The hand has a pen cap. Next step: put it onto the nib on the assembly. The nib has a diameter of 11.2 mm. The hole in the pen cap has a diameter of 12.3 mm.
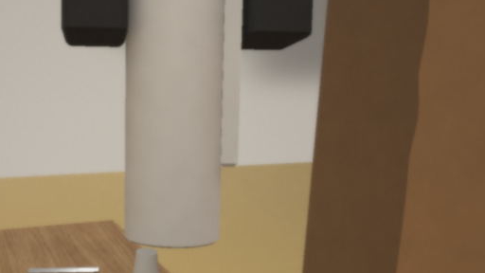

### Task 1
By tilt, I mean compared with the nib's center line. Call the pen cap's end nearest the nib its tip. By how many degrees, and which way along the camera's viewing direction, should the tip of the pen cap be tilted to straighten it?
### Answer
8° away from the camera

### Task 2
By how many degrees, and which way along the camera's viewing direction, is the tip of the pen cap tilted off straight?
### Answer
8° toward the camera

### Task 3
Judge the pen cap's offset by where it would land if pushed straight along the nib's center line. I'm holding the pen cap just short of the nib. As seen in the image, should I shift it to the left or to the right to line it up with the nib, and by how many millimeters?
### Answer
To the left, 3.8 mm

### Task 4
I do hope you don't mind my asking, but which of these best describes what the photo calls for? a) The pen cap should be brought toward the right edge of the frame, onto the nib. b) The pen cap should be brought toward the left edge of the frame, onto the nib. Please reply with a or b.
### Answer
b

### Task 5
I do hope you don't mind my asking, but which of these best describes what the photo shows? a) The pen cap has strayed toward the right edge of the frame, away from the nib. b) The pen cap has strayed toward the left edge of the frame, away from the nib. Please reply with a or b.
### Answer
a
